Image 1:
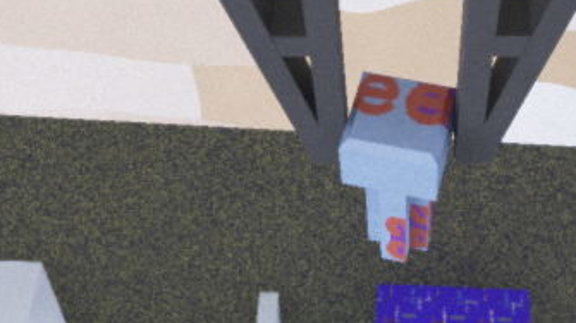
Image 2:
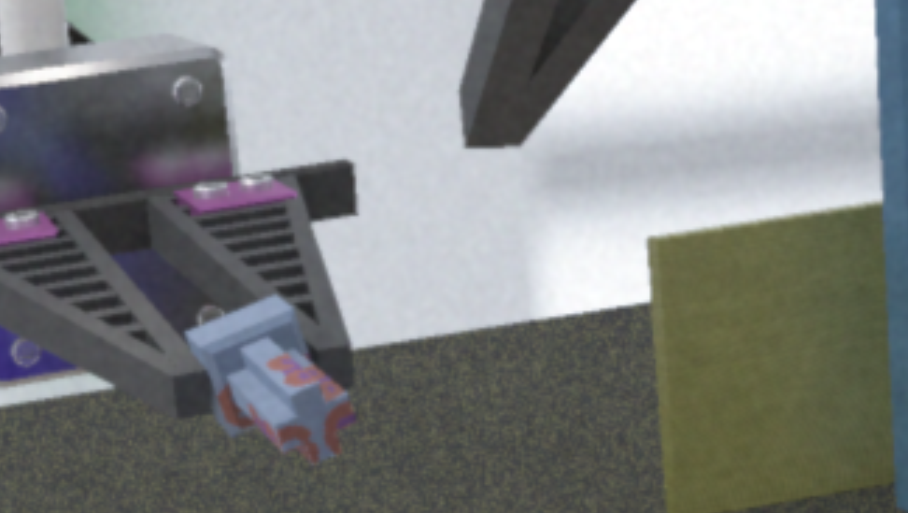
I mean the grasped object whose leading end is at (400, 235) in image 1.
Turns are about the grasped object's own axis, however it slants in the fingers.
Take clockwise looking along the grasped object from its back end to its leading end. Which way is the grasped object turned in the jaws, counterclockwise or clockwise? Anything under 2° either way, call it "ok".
Clockwise

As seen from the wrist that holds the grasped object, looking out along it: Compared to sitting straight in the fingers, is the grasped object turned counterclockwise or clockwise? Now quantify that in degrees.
13° clockwise

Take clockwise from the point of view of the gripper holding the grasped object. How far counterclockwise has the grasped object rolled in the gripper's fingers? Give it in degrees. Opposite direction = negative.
-13

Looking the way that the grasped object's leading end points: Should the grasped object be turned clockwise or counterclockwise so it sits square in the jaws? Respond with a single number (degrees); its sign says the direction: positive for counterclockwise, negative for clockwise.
13
